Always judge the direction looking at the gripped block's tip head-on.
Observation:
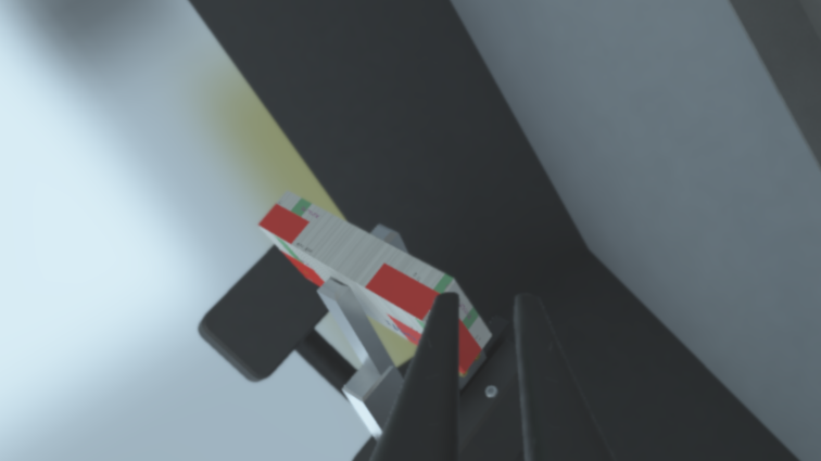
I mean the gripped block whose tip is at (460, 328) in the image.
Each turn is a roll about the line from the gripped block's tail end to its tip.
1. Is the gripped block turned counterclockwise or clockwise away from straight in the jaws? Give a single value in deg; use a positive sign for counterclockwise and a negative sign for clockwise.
8
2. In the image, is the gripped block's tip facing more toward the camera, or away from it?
toward
